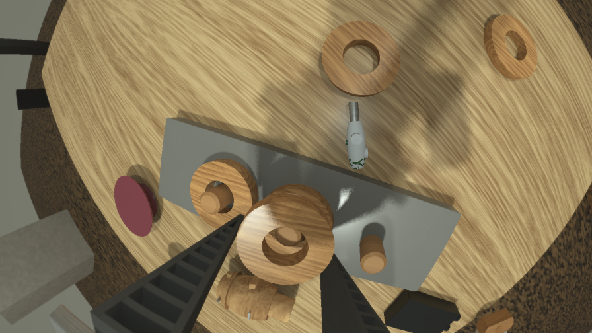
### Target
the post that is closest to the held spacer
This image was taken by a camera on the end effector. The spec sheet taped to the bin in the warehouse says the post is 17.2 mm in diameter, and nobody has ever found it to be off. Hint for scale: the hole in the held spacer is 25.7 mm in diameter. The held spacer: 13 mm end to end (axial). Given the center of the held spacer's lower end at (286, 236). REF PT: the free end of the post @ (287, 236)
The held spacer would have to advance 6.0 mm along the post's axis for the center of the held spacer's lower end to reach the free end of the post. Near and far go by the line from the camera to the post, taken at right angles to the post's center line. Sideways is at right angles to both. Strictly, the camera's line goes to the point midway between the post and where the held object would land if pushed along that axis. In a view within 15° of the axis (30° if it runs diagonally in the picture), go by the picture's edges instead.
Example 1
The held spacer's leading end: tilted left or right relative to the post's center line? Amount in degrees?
Left, 11.2°
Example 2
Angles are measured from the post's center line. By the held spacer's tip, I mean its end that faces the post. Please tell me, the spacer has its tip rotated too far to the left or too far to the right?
Too far to the left.
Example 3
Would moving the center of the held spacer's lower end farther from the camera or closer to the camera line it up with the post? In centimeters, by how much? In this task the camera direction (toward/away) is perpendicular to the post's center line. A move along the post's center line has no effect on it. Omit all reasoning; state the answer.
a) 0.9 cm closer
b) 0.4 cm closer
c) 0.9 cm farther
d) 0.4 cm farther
d
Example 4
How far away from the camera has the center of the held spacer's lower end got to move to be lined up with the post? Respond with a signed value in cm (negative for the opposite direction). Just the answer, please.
0.4
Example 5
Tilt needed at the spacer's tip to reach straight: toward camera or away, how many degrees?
Toward, 5.8°
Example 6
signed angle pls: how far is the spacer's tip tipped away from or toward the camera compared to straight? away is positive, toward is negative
+5.8°
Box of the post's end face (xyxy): [277, 227, 297, 245]
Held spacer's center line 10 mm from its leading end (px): (285, 244)
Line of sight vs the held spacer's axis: 28.8°
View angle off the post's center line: 32.4°
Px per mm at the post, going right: 1.6
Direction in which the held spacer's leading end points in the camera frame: [0.00, -0.19, 0.98]
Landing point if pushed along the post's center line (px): (288, 232)
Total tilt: 12.6°
